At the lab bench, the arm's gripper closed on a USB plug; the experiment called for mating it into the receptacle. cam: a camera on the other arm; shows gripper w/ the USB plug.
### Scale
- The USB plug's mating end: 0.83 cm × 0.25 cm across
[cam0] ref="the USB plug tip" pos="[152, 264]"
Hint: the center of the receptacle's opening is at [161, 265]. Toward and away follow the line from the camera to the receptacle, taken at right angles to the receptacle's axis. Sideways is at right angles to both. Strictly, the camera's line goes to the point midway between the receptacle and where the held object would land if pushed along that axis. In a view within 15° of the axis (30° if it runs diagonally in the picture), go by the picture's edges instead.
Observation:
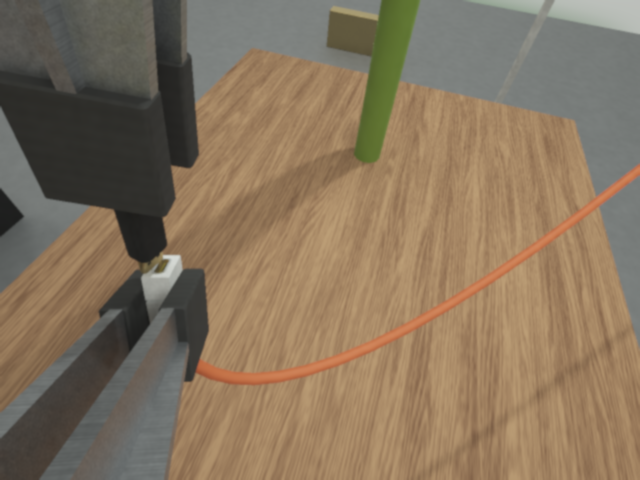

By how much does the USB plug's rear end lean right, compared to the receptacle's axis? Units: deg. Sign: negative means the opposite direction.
-2
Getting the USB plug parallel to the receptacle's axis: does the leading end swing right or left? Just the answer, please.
Left
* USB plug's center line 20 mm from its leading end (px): [140, 217]
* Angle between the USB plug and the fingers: 0°
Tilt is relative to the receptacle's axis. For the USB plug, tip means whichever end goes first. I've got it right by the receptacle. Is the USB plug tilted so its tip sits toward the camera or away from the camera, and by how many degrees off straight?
Tip away from the camera, 22°
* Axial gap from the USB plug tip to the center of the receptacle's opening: 1 mm
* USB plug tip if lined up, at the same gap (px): [161, 262]
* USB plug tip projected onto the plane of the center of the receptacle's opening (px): [152, 268]
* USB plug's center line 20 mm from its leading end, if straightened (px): [141, 202]
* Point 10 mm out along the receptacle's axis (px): [157, 236]
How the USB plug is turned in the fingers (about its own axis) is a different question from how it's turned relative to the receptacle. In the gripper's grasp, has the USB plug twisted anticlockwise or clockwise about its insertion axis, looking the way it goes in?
Clockwise
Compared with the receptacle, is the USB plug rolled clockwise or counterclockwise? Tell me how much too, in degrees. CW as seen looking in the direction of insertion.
Clockwise, 28°
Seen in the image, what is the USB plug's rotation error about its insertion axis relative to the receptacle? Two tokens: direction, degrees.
clockwise 28
